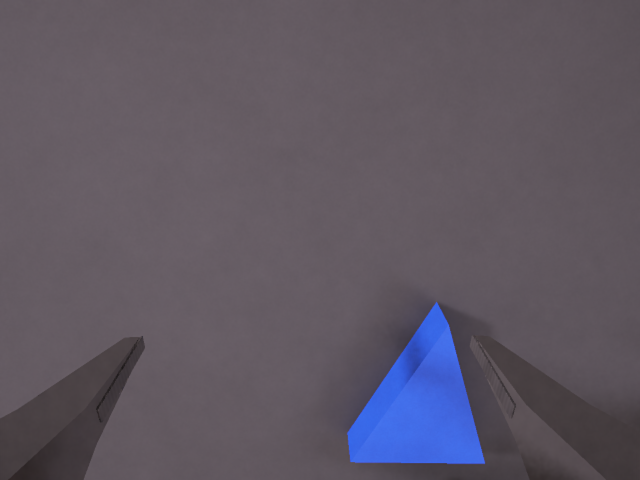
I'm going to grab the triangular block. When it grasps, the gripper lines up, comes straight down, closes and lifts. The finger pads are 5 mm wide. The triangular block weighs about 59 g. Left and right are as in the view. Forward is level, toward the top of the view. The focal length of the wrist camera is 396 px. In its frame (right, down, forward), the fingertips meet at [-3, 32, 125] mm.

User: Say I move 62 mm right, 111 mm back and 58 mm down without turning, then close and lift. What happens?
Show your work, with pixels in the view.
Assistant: Open fingertips: [330, 432] and [510, 430]
Their height above the table: 7 mm
Way in: clear.
The fingers overlap it by 11 mm from their tips.
Width at the pads: 68 mm
Once gripped, the pads press on it about 20° from head-on.
Weight: about 59 g
Center of mass: [422, 408], 20 mm horizontally from the middle of where it's gripped
The pads can hold that.
Answer: It's held firmly, and lifts cleanly.

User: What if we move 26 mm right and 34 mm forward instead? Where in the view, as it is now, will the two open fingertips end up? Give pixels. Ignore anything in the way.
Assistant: [215, 243] and [578, 244]

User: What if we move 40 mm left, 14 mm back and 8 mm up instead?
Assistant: [11, 398] and [347, 395]

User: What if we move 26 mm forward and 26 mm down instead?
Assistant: [158, 233] and [455, 234]
